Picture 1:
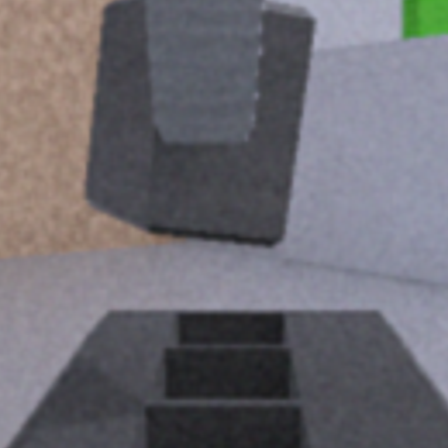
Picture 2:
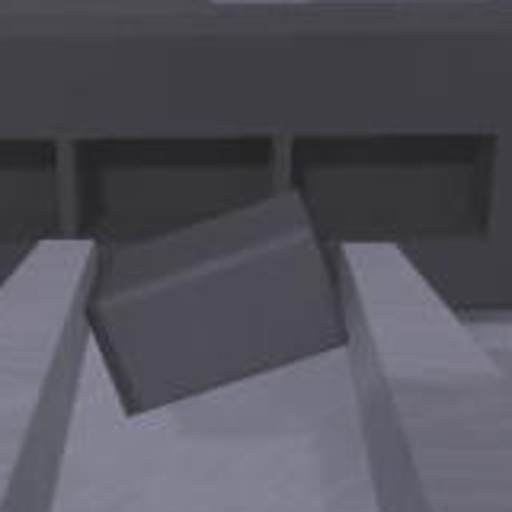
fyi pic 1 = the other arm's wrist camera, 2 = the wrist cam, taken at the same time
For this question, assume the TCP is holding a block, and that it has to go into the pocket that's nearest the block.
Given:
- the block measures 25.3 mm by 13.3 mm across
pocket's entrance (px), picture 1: [225, 371]
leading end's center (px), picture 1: [175, 226]
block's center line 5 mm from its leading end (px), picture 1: [181, 175]
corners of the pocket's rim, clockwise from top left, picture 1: [164, 348], [290, 348], [300, 399], [146, 399]
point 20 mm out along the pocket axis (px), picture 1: [224, 179]
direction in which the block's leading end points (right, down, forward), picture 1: [-0.14, 0.95, 0.27]
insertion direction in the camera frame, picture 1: [0.00, 0.96, 0.29]
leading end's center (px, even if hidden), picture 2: [216, 271]
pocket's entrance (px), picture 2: [175, 190]
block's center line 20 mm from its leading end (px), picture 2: [216, 324]
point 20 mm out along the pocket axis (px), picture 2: [172, 249]
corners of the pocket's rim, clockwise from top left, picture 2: [72, 138], [276, 136], [274, 241], [77, 243]
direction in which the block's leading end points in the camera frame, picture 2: [0.02, -0.24, 0.97]
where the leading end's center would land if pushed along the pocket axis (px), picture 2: [214, 224]
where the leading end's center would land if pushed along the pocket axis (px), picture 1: [177, 381]

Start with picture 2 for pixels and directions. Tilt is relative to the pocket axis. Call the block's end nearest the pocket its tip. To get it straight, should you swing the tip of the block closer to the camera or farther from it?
closer

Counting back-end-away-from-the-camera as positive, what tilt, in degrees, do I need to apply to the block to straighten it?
8 degrees

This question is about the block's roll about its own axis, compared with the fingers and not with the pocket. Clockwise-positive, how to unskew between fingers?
+20°

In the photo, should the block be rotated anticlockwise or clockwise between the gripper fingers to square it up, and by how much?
It should be rotated 20° clockwise between the fingers.

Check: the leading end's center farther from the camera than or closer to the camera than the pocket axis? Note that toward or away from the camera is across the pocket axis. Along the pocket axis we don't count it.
farther

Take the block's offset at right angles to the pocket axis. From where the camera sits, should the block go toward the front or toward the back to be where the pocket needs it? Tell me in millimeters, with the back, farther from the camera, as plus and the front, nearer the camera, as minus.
-5 mm

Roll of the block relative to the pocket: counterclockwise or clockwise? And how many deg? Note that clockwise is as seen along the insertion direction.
counterclockwise, 19°

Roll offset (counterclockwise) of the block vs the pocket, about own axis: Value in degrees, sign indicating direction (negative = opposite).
19

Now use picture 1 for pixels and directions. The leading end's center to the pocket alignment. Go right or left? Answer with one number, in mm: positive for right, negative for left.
5

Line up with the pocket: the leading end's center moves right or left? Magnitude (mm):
right, 5 mm
